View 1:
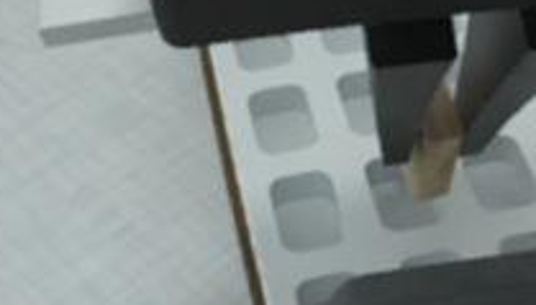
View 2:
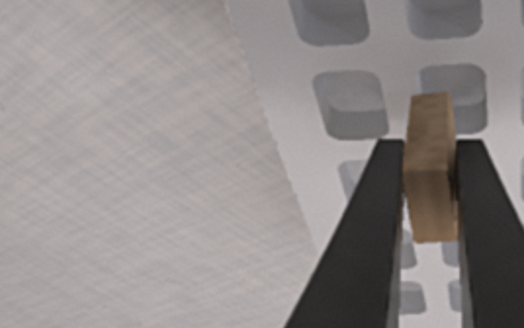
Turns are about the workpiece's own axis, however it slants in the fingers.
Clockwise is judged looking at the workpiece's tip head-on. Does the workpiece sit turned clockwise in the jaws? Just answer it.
yes

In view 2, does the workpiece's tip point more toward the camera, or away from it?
away
